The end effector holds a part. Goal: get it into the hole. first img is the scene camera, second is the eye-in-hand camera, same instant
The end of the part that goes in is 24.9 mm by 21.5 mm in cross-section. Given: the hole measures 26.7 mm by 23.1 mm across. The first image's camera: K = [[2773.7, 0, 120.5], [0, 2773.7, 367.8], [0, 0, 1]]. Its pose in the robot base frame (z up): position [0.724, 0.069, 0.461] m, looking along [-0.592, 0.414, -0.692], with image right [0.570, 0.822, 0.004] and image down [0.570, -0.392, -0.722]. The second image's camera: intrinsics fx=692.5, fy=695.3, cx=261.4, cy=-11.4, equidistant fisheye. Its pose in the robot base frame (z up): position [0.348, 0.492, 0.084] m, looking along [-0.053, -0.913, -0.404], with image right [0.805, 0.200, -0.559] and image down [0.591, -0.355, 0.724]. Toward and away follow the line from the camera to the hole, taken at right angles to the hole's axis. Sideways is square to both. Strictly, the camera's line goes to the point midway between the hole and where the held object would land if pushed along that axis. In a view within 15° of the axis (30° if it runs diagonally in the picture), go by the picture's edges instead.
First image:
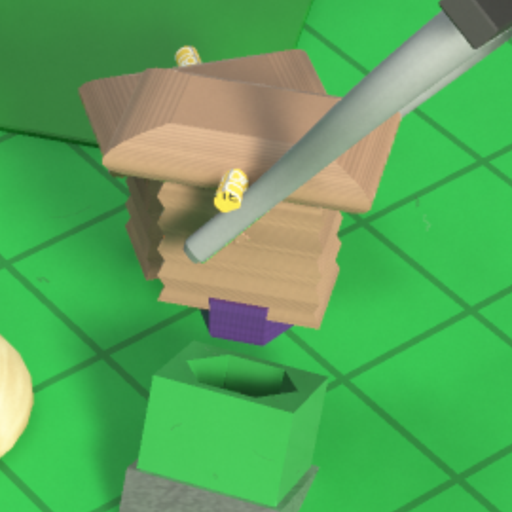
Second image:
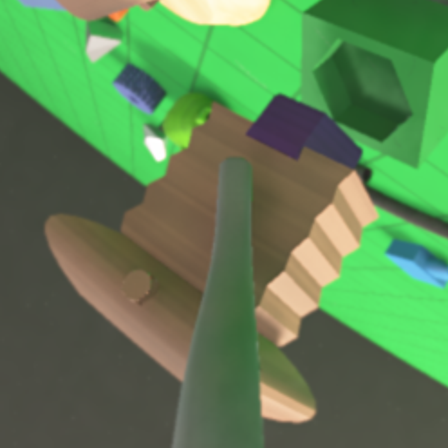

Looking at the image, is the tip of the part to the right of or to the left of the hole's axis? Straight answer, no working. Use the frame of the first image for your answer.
Left
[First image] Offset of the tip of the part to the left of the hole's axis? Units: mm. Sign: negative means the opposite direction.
1.3
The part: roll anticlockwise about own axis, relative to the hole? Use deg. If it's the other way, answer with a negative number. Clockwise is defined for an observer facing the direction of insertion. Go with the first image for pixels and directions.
5
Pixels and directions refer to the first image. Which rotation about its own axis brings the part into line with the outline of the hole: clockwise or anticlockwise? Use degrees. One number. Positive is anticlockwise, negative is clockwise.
-5
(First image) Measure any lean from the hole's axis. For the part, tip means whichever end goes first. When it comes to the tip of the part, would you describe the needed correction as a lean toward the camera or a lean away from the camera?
Toward
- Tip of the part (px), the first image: x=248, y=312
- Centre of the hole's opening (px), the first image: x=242, y=375
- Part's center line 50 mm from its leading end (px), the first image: x=253, y=134
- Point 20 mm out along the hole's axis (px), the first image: x=257, y=292
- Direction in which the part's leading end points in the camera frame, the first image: [0.01, 0.74, 0.68]
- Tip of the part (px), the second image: x=317, y=128
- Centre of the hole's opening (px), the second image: x=360, y=92
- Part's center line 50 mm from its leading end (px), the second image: x=171, y=325
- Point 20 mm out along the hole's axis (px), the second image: x=308, y=140
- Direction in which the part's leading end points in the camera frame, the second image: [0.58, -0.71, 0.40]
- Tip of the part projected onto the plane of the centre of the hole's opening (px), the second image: x=356, y=93
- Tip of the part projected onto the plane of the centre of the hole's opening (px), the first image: x=236, y=375
